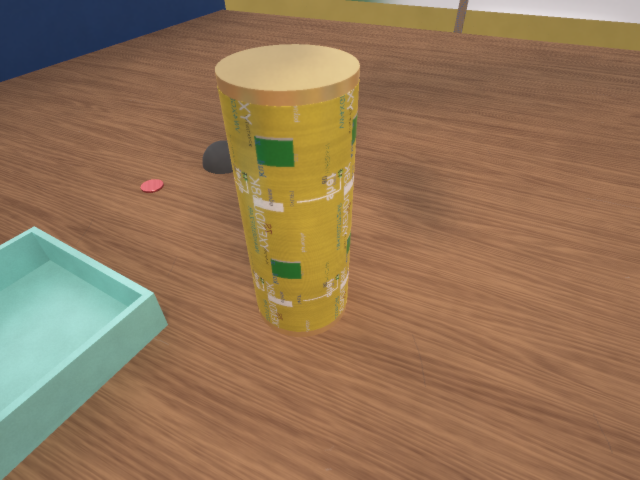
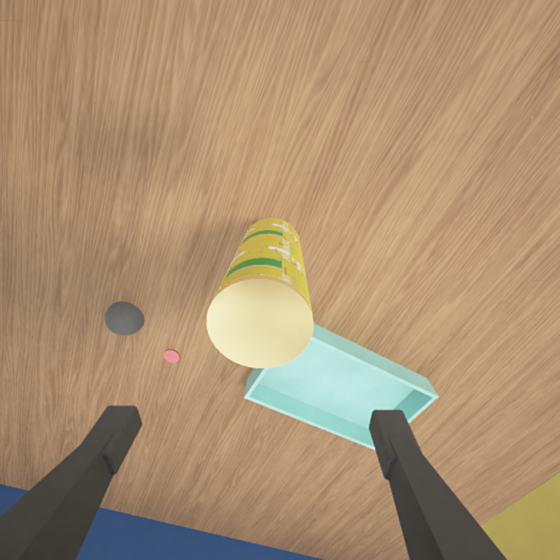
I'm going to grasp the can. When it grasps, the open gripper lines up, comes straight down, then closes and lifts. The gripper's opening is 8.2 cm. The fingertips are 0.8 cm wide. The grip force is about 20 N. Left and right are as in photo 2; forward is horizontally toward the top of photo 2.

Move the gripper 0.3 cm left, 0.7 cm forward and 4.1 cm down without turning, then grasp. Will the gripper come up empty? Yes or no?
Yes

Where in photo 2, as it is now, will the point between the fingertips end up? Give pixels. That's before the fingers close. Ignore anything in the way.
(255, 332)

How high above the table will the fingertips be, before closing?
13.8 cm

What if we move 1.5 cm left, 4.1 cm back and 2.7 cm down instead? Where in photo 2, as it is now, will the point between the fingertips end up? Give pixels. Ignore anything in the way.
(233, 425)

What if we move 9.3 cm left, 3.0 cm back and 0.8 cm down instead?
(47, 444)

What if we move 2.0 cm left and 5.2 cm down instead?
(227, 330)

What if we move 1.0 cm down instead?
(257, 393)
